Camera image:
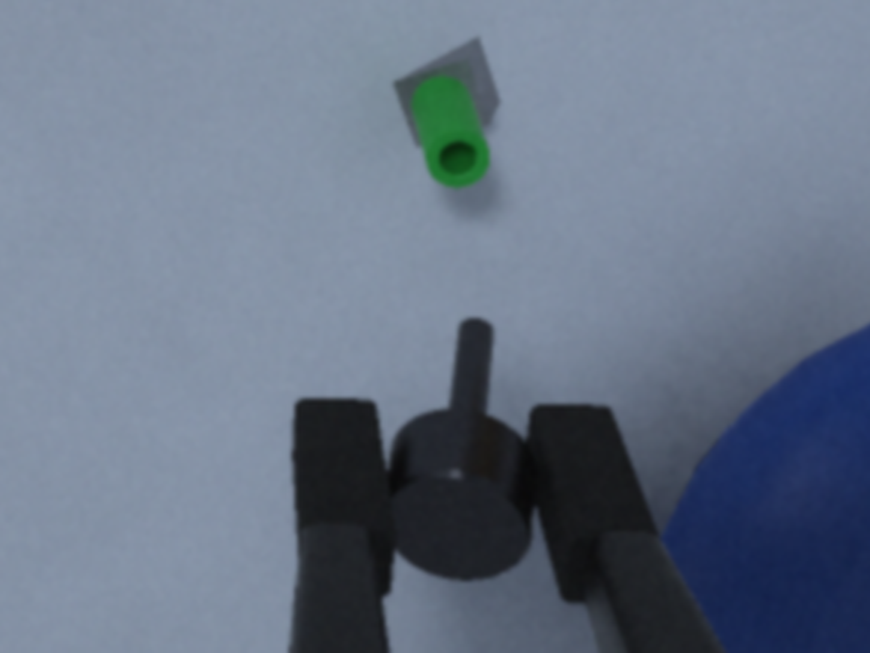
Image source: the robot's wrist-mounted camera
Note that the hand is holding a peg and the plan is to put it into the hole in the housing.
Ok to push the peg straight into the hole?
Not yet. Tilt the peg's rear end 13° to the right and 4° toward the viewer, pivoting on its tip. Move the peg 3.6 mm to the right and 7.1 mm toward the viewer. Then push it straight in.
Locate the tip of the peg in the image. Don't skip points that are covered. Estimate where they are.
[476, 331]
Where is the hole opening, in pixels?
[458, 159]
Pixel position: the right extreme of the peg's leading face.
[494, 329]
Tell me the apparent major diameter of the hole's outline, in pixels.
38
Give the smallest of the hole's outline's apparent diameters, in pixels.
33
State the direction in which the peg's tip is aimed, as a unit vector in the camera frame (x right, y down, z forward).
[0.22, -0.48, 0.85]
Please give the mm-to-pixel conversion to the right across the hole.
7.8
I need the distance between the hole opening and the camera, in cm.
20.8 cm
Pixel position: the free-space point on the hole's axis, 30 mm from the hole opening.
[494, 281]
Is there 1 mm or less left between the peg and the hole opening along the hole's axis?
No
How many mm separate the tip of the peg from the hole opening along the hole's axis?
28.2 mm
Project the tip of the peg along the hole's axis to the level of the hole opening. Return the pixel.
[444, 212]
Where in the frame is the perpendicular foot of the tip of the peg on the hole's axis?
[492, 273]
